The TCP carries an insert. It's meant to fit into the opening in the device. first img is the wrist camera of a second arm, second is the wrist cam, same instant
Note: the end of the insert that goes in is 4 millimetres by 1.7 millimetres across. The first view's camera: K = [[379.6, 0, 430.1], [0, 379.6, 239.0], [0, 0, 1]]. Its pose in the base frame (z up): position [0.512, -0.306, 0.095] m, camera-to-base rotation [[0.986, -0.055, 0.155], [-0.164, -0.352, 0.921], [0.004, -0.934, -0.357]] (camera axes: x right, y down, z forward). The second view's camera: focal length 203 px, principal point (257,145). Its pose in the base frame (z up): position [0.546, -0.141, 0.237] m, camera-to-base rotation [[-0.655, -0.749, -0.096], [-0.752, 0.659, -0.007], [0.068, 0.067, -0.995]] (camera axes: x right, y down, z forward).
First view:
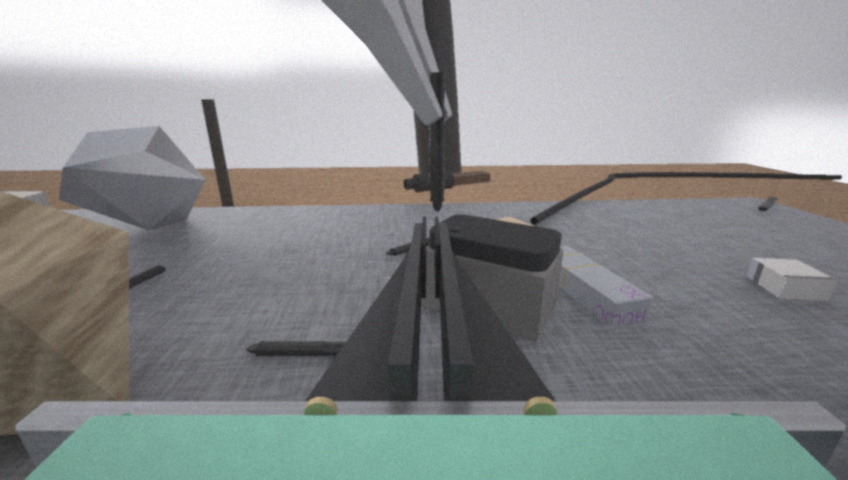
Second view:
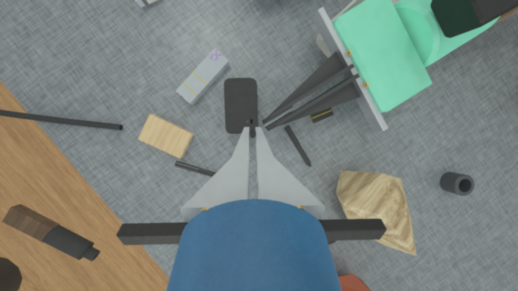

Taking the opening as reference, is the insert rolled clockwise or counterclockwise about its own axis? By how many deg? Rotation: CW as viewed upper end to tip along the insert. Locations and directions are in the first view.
Hard to tell from this view: somewhere between 9° clockwise and 43° counterclockwise. A closer look or another angle would help.
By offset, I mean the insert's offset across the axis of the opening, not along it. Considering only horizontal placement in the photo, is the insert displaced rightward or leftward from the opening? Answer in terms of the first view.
It's displaced leftward.
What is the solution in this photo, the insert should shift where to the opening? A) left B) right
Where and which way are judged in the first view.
B
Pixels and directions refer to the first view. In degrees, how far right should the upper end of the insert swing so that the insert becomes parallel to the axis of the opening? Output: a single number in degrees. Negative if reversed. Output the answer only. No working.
1
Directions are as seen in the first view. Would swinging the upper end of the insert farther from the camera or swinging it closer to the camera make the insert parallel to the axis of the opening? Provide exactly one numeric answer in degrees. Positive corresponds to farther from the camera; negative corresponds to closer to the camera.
-3
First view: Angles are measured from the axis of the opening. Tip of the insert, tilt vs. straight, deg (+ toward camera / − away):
3°
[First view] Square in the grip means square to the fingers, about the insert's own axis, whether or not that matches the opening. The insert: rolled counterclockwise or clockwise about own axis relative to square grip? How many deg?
Unclear from this view: somewhere between 7° clockwise and 44° counterclockwise. I'd look again from closer, or from another side.
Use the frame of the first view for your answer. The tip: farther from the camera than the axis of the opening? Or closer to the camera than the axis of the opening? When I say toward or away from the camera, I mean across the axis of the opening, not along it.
Farther
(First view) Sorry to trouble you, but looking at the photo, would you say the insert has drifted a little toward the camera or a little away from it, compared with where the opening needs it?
away
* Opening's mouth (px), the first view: (454,231)
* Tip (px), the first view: (437,211)
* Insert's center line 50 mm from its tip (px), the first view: (436,89)
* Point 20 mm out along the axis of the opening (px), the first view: (455,186)
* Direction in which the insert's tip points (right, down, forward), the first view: [0.01, 0.95, 0.30]
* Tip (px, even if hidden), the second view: (252,130)
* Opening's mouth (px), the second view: (251,121)
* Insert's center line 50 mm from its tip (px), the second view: (252,132)
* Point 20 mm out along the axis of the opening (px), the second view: (252,120)
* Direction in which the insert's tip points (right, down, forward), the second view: [-0.02, -0.11, 0.99]
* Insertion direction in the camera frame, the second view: [-0.07, -0.07, 1.00]
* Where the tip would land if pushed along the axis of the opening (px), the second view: (252,130)
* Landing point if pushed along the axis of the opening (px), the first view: (437,228)
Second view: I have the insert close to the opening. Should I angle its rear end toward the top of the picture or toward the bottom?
Top
